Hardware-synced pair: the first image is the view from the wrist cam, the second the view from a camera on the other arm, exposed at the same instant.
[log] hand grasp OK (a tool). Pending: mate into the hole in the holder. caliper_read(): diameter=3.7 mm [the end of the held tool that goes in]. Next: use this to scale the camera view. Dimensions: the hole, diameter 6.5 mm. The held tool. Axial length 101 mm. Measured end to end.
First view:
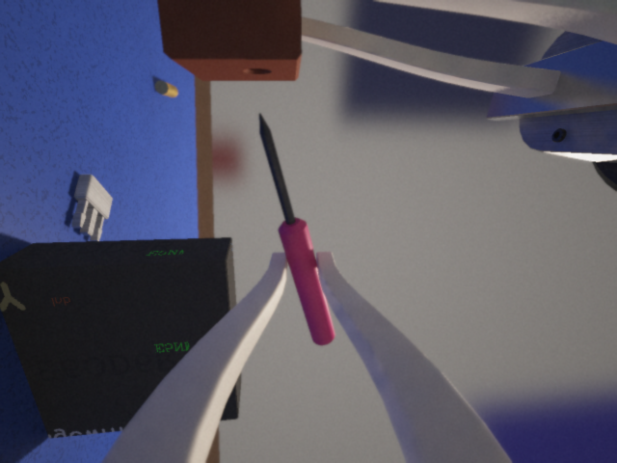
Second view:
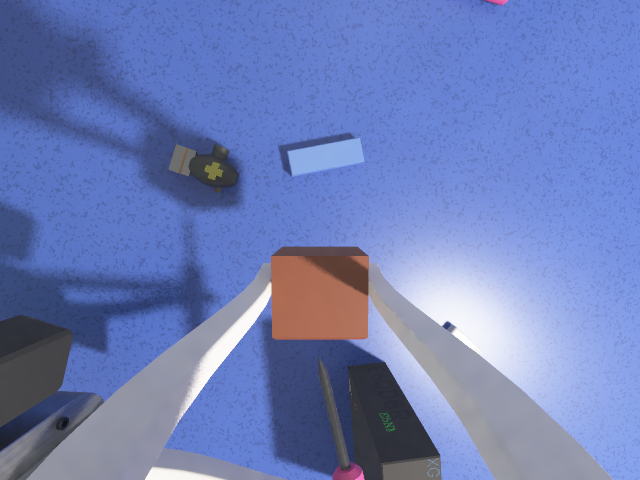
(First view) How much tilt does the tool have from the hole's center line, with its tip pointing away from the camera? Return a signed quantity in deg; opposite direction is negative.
-13
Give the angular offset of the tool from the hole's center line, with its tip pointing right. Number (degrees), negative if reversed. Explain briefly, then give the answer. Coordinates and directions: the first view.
Tip at [259, 113]
50 mm back along its center line: [298, 248]
If it were straight, that would be at [267, 269]
The difference has a component of 33.7 px right
At about 2.79 px/mm, that's 33.7 / 2.79 = 12.1 mm
Its tail end leans asin(12.1 / 50) = 14° that way, so its tip points left
Final answer: -14
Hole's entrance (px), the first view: [257, 71]
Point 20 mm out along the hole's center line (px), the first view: [261, 144]
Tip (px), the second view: [319, 357]
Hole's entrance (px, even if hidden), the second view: [318, 328]
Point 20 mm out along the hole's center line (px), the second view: [318, 380]
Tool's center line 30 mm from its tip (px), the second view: [339, 443]
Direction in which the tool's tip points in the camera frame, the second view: [-0.24, -0.96, 0.15]
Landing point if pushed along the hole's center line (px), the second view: [319, 328]
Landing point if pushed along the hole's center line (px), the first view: [257, 71]
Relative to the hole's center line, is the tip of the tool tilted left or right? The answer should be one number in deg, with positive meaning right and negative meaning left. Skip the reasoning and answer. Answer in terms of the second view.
-14
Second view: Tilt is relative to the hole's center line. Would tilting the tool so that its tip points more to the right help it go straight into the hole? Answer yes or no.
yes
